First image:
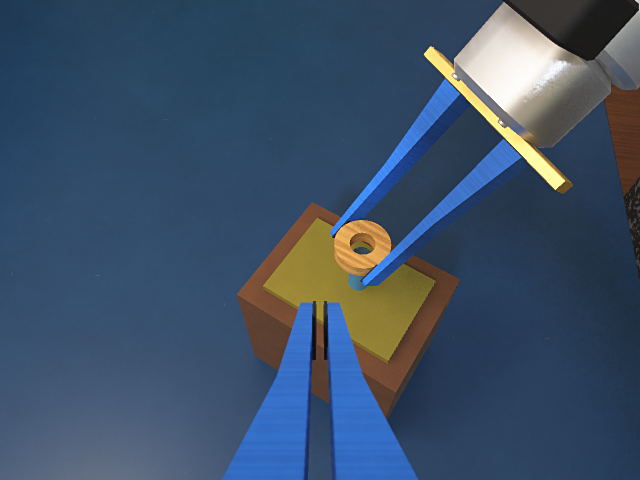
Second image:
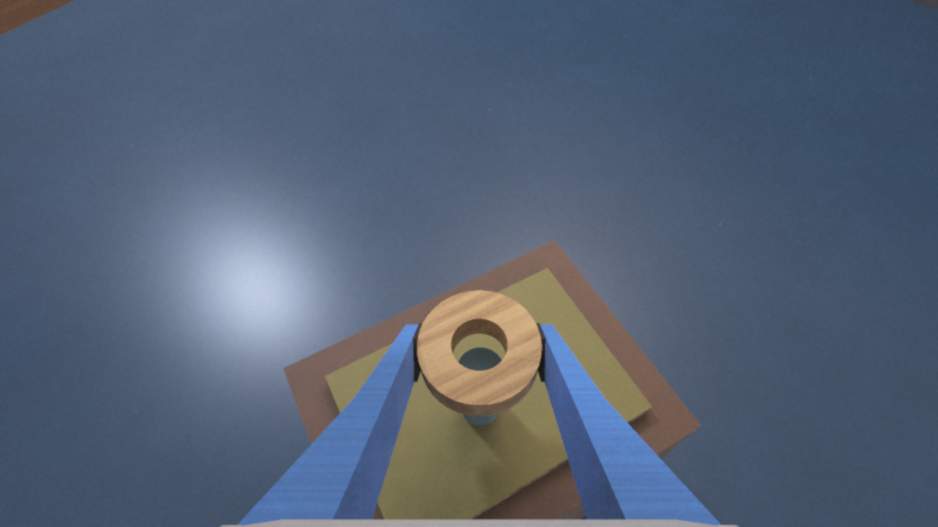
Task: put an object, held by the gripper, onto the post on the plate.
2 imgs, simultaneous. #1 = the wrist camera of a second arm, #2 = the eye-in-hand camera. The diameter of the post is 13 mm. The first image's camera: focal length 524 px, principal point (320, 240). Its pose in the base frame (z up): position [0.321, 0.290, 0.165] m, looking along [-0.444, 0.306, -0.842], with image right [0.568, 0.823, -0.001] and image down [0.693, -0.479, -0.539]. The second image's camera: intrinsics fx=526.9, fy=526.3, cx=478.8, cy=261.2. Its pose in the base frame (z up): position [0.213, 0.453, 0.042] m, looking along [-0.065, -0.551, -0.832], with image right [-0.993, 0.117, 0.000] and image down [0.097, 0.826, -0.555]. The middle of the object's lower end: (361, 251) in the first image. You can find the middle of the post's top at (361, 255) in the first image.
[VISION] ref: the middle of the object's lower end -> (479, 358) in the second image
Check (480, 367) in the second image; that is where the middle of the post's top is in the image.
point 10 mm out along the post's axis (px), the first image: (362, 246)
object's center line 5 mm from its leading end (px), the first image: (362, 247)
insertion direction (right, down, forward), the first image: [0.00, 0.54, 0.84]
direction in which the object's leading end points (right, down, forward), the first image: [0.00, 0.54, 0.84]
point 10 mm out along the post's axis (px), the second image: (480, 352)
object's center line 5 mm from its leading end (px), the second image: (479, 350)
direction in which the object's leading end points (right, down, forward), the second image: [0.00, 0.56, 0.83]
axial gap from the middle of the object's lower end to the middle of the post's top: 5 mm
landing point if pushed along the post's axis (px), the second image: (479, 365)
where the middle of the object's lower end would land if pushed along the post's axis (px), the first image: (361, 256)
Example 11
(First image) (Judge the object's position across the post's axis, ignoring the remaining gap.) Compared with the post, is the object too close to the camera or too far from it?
Too close
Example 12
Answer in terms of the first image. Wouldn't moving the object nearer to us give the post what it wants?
No
